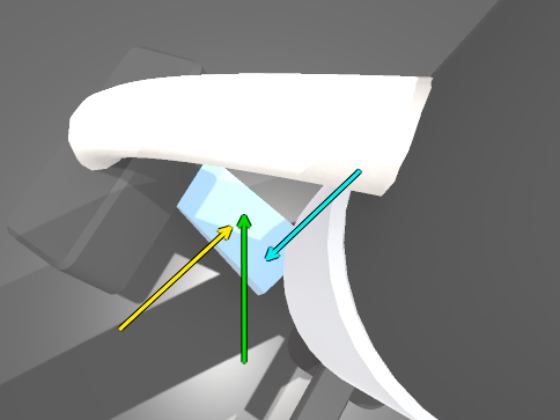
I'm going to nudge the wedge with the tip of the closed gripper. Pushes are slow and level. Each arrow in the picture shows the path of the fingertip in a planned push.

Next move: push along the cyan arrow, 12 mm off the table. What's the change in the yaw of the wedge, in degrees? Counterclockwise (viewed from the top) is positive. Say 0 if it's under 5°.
-41
